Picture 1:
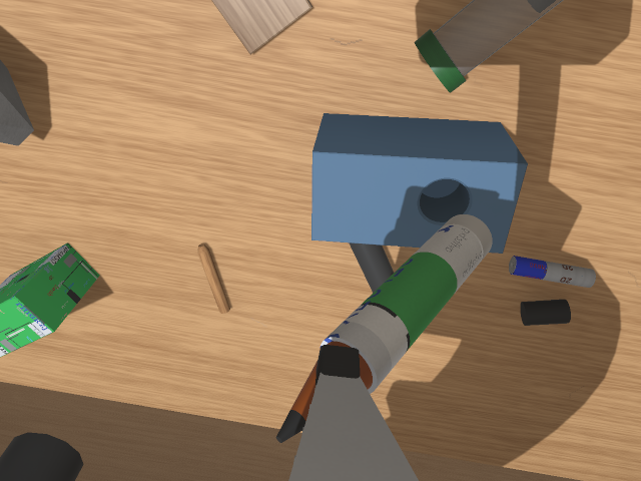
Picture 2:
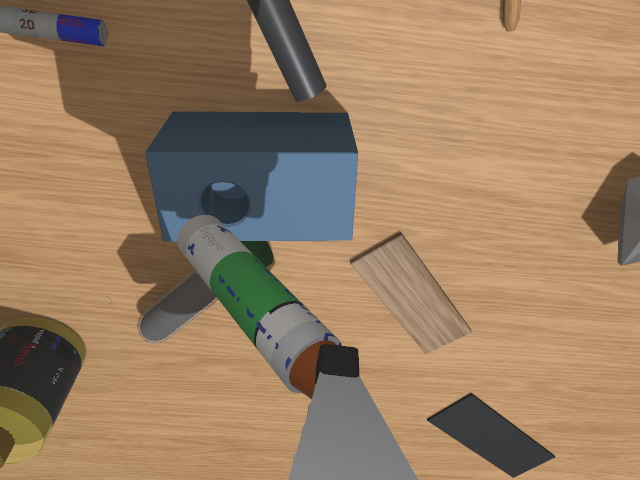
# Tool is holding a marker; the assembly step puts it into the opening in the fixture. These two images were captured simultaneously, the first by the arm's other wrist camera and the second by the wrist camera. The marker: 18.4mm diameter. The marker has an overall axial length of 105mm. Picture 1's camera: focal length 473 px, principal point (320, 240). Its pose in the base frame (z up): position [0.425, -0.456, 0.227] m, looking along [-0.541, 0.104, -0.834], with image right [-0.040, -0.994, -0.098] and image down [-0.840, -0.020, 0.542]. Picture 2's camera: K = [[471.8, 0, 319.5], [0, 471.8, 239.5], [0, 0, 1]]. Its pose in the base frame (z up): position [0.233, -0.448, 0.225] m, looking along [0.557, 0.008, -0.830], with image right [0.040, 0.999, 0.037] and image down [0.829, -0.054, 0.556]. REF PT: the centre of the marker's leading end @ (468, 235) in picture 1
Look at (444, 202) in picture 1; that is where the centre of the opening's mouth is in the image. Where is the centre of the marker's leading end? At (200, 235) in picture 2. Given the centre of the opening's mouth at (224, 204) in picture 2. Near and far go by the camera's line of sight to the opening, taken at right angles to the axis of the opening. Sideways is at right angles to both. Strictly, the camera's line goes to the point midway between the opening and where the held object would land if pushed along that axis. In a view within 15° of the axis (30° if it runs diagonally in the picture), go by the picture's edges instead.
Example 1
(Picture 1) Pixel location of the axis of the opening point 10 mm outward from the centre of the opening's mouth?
(447, 214)

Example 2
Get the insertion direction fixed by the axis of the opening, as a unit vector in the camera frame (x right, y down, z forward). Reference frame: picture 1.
[0.10, -0.54, 0.83]

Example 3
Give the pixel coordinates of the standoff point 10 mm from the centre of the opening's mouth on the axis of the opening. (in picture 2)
(221, 216)

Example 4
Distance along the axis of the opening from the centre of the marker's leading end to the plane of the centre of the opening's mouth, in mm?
24.5 mm

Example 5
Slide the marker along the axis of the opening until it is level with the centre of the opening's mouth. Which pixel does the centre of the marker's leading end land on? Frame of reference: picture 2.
(210, 203)

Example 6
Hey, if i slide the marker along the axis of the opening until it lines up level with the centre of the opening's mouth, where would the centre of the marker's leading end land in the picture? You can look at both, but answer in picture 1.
(459, 204)

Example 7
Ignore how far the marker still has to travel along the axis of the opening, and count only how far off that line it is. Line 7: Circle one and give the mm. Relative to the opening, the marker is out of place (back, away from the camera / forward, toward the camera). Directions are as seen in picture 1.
Back, away from the camera, 2.7 mm

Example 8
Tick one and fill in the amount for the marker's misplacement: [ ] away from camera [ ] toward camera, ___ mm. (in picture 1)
Away from camera, 2.7 mm

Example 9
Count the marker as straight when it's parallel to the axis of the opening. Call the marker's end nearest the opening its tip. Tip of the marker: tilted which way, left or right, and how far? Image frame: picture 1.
30° to the right
